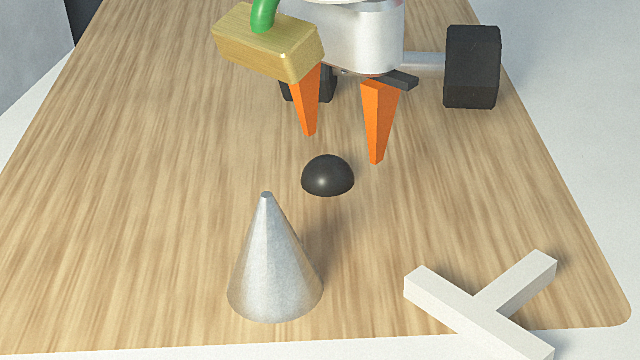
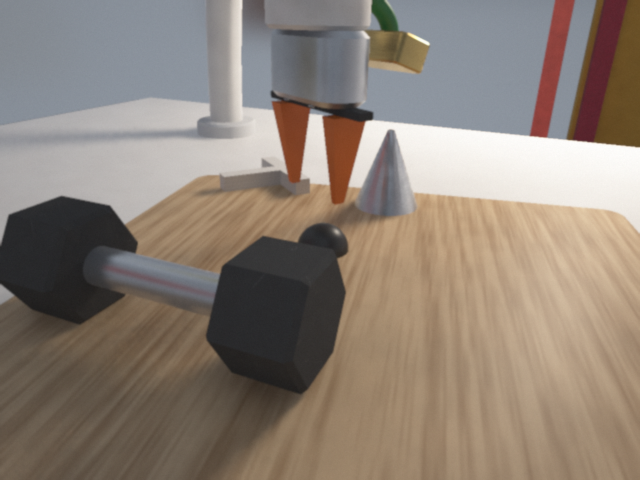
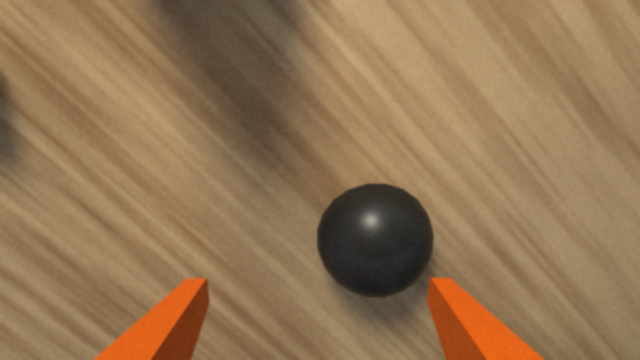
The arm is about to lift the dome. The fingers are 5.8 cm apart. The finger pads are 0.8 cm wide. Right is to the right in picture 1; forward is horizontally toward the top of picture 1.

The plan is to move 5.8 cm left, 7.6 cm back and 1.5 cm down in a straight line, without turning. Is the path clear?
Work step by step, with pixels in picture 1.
Path of the gripper's tip: [342, 147] to [257, 232]
Height above the table: 4.1 cm to 2.6 cm
After 8.5 cm, a finger hits the solid steel cone at [296, 239].
Answer: No
